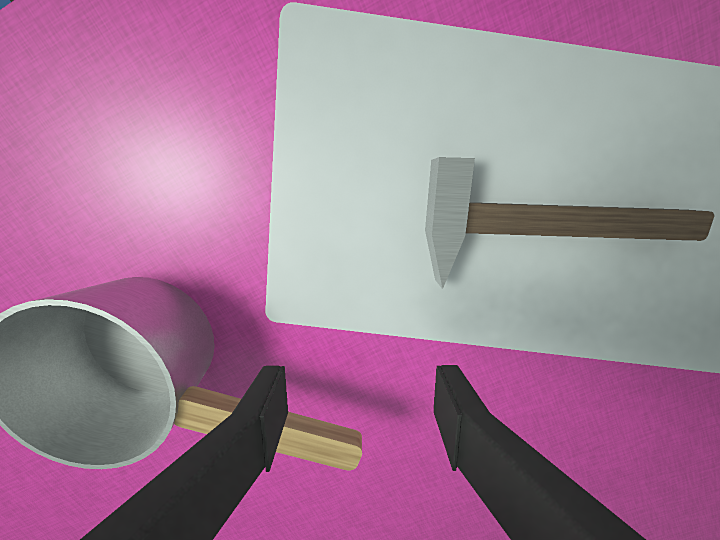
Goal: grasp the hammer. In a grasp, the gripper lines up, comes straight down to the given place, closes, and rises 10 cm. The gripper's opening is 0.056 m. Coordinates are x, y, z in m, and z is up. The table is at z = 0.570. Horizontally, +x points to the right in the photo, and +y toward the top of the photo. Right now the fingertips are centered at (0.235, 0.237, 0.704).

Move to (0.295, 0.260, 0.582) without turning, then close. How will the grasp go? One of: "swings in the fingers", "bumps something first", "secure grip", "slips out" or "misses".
secure grip
